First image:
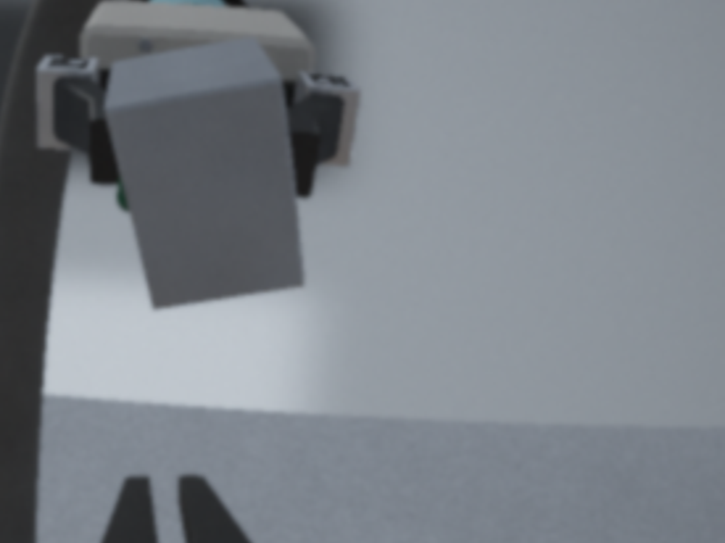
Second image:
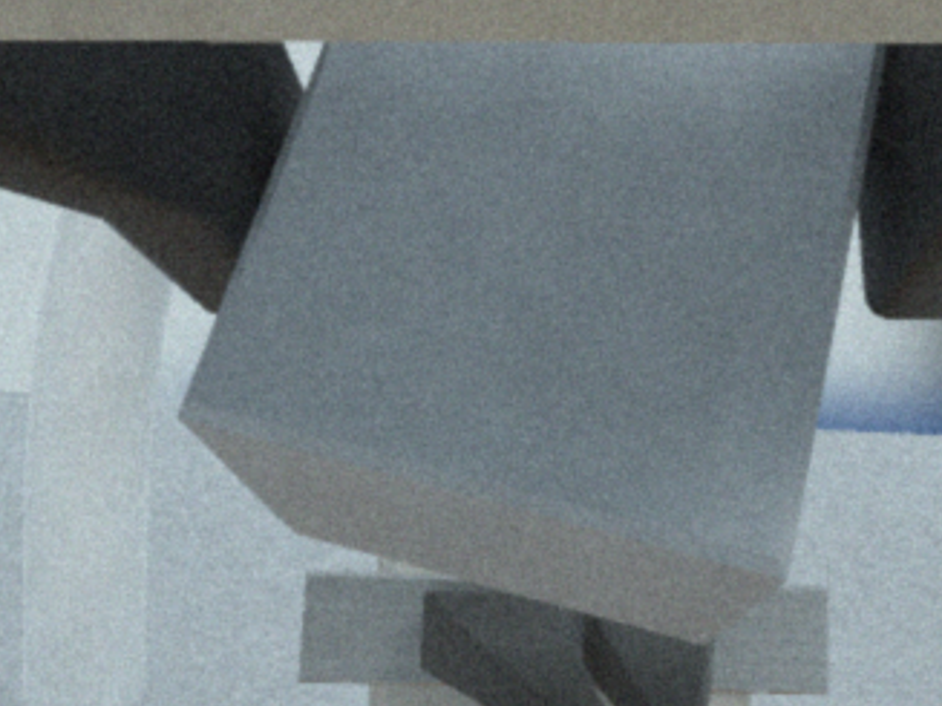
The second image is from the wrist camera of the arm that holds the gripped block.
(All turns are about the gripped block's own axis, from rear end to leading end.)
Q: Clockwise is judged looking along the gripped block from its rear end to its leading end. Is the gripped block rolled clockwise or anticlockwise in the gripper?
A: Clockwise
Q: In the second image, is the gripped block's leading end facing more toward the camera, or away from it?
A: Away
